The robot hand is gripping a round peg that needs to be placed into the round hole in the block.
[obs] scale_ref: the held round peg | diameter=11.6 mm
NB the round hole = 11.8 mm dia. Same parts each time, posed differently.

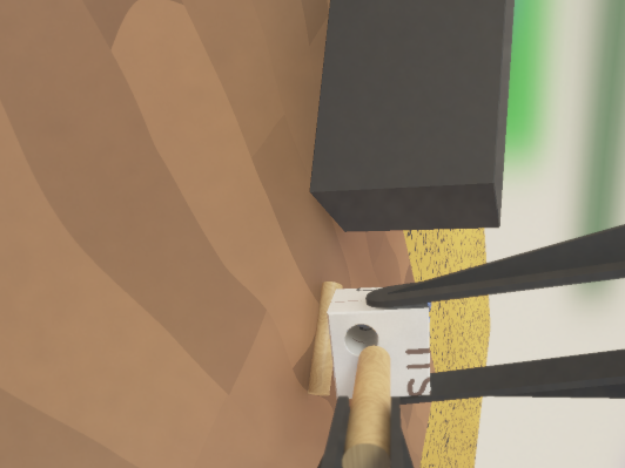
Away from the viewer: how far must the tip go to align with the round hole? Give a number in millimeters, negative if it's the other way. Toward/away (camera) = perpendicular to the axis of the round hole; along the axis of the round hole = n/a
-6.5

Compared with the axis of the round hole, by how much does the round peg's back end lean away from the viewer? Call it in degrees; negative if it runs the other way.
0

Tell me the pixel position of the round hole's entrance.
(361, 340)

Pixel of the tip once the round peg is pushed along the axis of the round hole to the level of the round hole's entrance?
(374, 358)

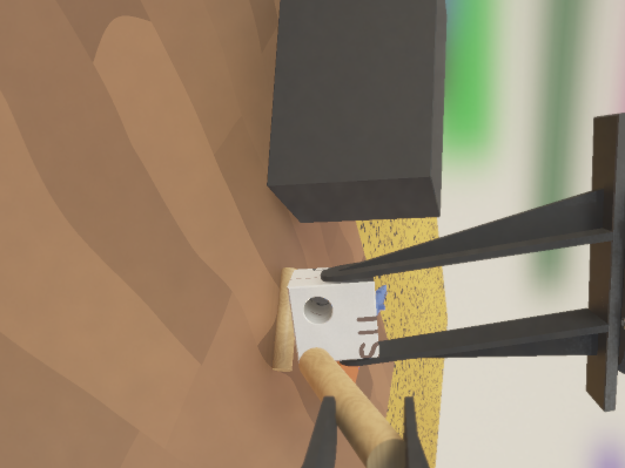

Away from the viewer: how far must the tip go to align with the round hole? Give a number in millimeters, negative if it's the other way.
-6.6

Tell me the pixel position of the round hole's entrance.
(318, 310)

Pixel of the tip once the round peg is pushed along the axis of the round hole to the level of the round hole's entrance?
(320, 326)

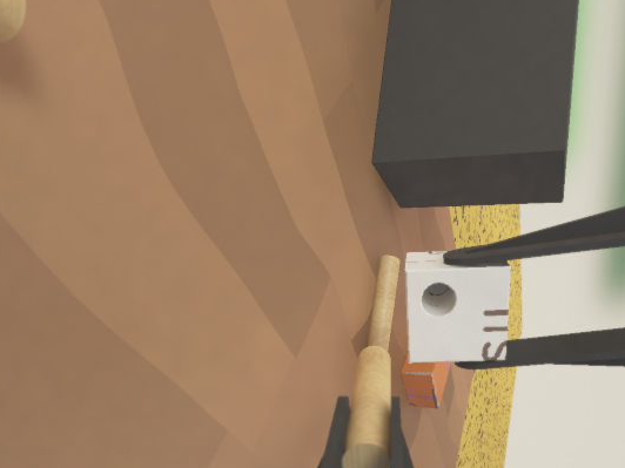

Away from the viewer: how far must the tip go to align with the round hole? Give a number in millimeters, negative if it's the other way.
-23.1

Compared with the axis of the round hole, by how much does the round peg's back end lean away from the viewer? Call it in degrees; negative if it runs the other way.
0

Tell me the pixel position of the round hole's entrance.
(438, 300)

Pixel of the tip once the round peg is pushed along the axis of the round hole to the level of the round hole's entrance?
(375, 357)

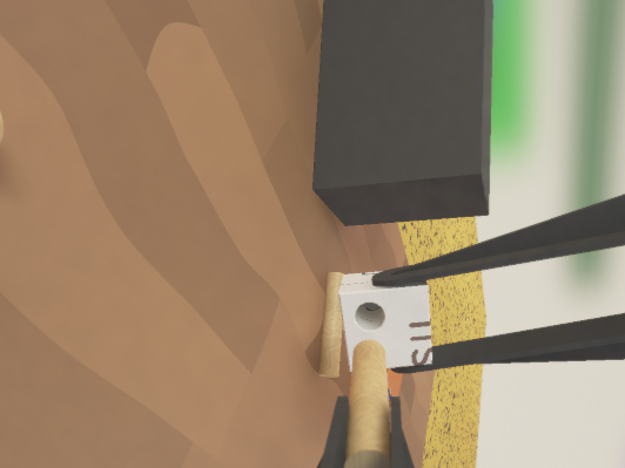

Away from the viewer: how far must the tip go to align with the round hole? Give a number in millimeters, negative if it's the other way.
-5.2

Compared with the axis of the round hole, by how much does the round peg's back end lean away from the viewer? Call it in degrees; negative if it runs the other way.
4

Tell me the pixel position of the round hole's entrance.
(369, 316)

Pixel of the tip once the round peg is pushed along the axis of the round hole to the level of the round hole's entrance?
(370, 329)

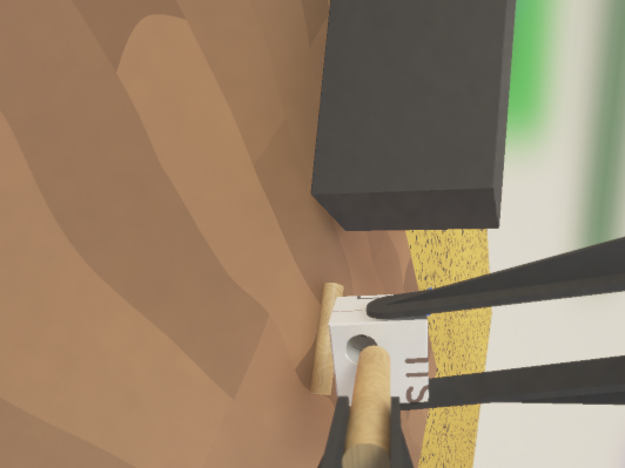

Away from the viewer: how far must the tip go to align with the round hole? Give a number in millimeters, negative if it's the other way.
-1.2

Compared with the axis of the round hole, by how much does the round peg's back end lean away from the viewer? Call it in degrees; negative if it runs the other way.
-2

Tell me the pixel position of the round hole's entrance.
(361, 350)

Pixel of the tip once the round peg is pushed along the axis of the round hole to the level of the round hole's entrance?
(374, 354)

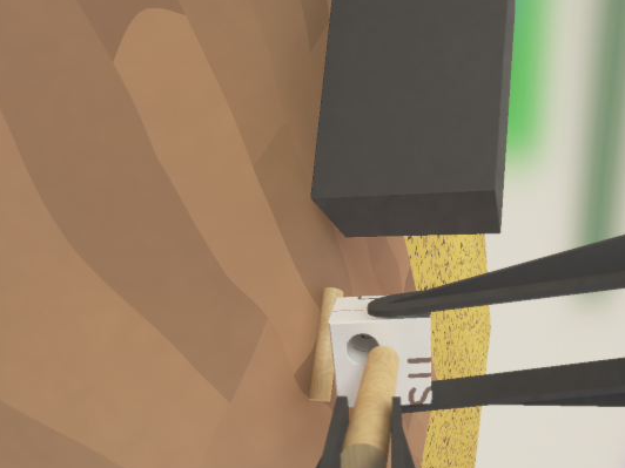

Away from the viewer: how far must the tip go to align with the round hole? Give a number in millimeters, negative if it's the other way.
-3.3

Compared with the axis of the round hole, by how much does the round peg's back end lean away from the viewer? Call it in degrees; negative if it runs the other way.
0

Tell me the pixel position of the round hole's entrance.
(362, 349)

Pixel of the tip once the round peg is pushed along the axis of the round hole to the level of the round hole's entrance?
(383, 360)

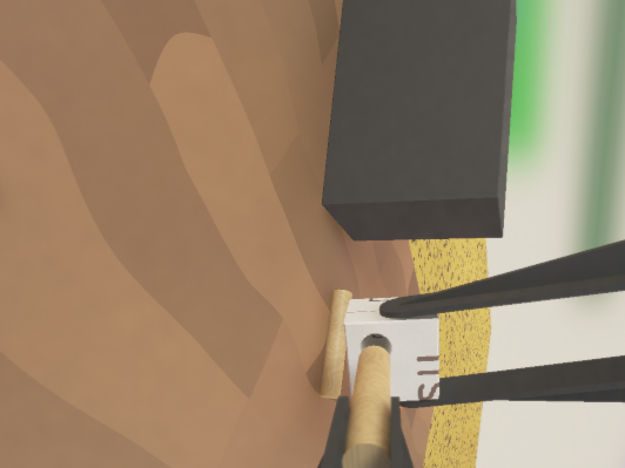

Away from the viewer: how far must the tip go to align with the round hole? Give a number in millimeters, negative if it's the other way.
0.0

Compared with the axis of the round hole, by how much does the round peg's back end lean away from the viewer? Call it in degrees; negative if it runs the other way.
0

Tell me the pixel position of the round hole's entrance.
(375, 348)

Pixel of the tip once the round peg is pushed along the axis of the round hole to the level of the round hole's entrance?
(375, 348)
